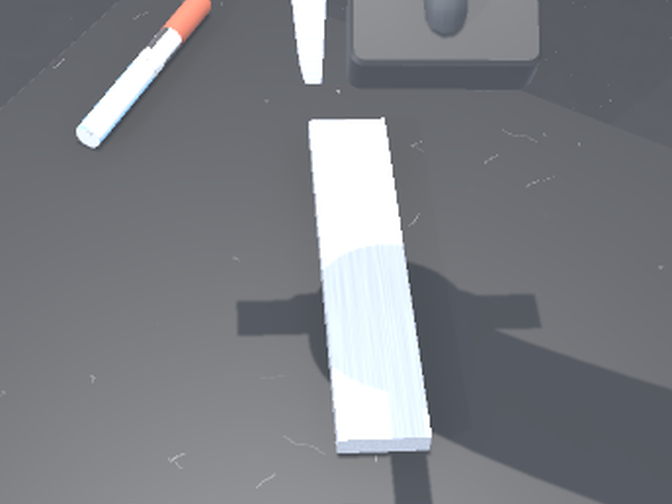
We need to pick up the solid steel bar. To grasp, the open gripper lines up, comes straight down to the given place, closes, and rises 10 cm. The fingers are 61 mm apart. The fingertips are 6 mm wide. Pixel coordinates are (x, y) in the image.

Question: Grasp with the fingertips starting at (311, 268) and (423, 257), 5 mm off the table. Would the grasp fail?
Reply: No
